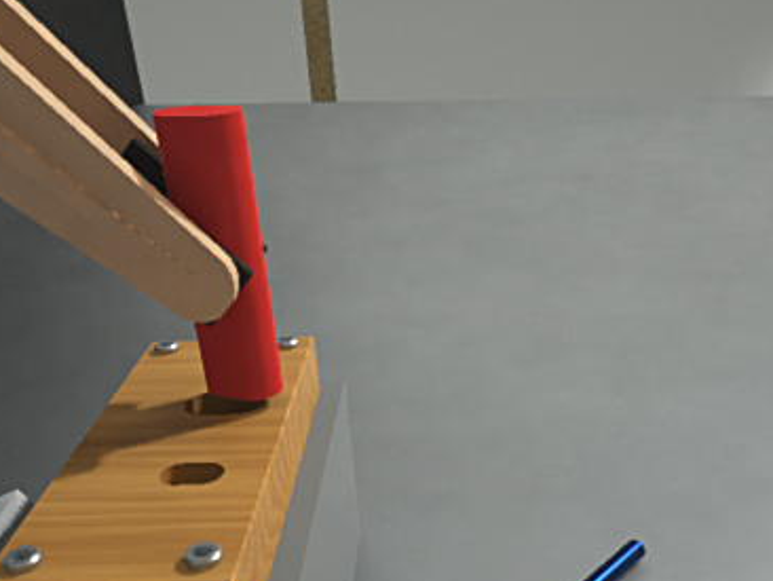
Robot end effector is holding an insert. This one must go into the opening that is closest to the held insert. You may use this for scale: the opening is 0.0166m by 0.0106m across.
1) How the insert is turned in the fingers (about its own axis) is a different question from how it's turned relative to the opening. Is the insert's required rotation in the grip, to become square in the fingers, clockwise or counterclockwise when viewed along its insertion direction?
Counterclockwise
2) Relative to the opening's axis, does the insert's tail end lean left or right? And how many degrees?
0.0 degrees
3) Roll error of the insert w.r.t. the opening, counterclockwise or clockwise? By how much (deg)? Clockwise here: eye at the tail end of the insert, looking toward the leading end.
Clockwise, 21.8 degrees
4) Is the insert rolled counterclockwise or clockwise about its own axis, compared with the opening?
Clockwise
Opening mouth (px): [225, 402]
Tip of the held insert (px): [245, 387]
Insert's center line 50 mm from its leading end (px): [198, 118]
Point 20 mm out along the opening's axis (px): [207, 308]
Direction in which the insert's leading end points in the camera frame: [0.06, 0.84, 0.54]
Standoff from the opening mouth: 0.003 m
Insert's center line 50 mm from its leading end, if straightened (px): [198, 118]
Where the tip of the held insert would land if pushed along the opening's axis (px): [247, 400]
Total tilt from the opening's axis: 0.0 degrees
